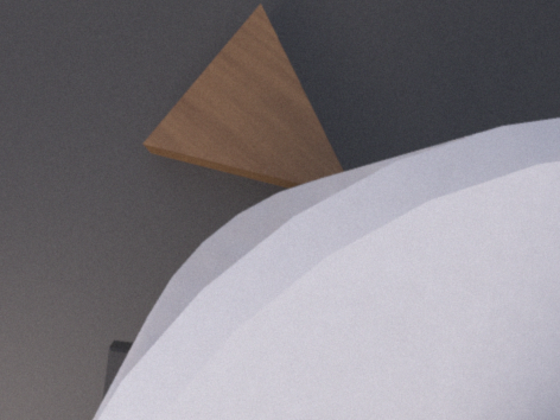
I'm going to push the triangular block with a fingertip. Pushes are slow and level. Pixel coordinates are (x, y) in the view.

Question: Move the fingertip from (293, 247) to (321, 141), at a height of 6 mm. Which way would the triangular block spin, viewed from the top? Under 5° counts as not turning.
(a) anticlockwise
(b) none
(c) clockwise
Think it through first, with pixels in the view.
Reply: In the view, it goes mostly up.
The center of mass is at (249, 121).
The push's line passes right of the center of mass.
Pushing up, right of the center of mass, turns it counterclockwise.
Answer: a
